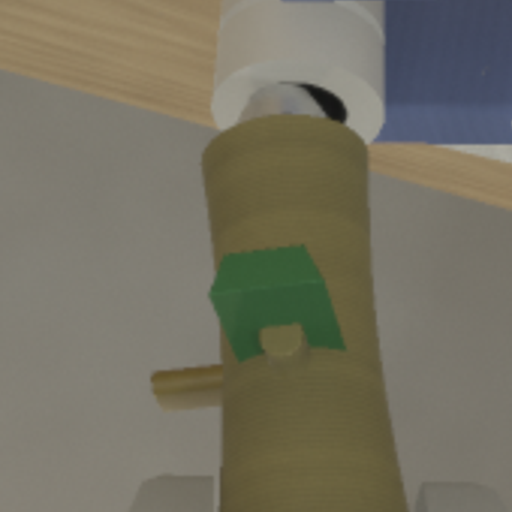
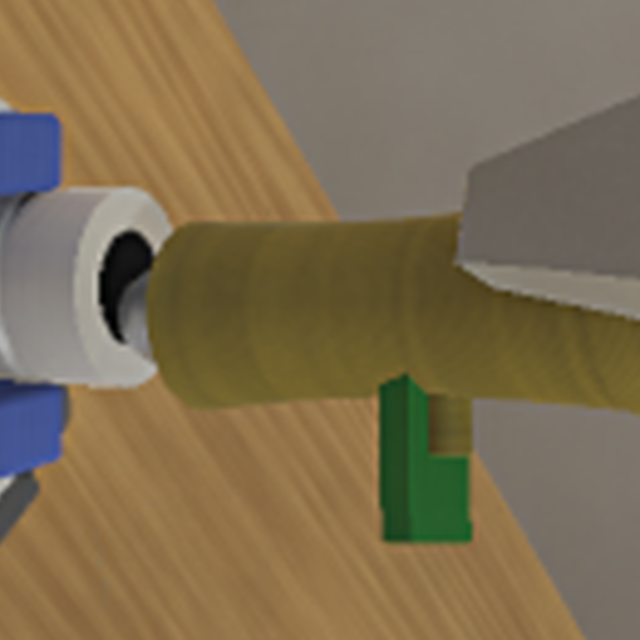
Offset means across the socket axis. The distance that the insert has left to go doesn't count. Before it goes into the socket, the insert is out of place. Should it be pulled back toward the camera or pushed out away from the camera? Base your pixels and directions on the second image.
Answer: Pulled back
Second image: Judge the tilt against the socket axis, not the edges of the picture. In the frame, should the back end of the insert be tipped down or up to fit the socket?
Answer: down
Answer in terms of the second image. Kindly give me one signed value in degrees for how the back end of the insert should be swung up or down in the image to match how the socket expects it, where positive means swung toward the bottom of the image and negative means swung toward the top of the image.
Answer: +4°
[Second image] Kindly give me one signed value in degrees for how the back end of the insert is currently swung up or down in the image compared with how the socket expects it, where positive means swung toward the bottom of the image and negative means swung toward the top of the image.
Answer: -4°
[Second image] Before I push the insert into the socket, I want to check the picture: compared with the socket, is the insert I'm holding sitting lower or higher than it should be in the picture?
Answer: lower
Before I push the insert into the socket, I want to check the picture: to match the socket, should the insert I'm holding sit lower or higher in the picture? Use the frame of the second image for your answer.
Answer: higher
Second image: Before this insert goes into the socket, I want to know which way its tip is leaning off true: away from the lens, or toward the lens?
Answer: Away from the lens
